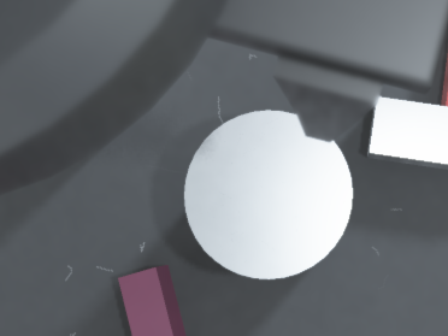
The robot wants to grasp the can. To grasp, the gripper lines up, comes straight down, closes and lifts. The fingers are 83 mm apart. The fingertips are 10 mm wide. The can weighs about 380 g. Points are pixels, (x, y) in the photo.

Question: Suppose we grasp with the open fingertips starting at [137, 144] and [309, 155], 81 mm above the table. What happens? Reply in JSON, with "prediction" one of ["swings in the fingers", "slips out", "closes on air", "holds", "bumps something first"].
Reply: {"prediction": "bumps something first"}
